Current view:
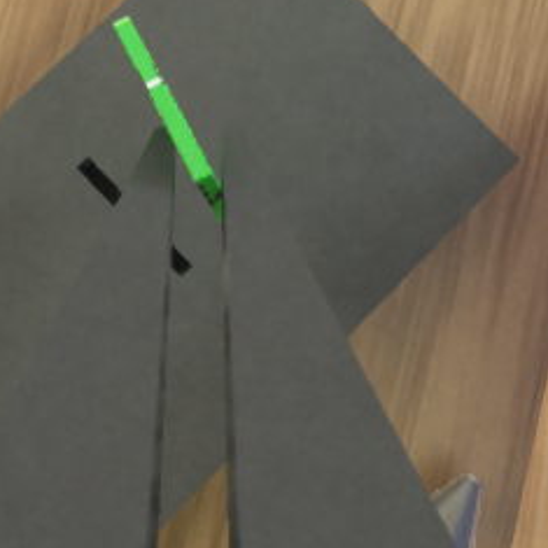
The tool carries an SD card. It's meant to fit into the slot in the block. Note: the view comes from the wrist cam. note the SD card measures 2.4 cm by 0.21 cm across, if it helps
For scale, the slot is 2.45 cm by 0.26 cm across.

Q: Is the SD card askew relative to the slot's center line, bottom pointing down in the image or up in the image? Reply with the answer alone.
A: down
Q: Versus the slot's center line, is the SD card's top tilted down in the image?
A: no
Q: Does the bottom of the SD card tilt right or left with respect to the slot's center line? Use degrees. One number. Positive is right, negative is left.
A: 14
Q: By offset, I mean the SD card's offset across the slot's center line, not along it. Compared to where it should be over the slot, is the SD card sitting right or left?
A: right
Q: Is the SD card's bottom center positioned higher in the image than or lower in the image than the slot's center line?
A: higher
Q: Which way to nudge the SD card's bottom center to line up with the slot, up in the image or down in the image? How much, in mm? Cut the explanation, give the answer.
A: down, 6 mm
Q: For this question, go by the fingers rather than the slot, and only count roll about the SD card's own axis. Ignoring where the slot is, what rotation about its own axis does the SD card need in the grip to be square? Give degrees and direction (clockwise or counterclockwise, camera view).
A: 27° clockwise
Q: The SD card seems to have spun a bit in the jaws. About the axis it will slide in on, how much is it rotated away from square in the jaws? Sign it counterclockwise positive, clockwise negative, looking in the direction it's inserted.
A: 27°
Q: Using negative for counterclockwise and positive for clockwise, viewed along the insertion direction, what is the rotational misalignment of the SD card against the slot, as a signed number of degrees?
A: +17°
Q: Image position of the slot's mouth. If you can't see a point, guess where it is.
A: (134, 216)
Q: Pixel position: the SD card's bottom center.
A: (207, 177)
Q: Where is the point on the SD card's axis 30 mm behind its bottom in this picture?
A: (163, 101)
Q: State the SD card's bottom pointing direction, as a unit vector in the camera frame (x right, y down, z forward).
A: [0.19, 0.38, 0.91]
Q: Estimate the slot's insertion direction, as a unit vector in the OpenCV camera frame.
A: [-0.05, 0.13, 0.99]
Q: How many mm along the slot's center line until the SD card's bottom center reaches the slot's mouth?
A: Unclear from nearly end-on: probably 5 to 22 mm. A side view would settle it.
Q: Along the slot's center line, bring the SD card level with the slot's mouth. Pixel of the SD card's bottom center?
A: (201, 182)
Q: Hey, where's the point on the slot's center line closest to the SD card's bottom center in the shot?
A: (133, 214)
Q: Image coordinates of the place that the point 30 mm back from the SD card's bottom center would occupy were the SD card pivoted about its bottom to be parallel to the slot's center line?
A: (223, 163)
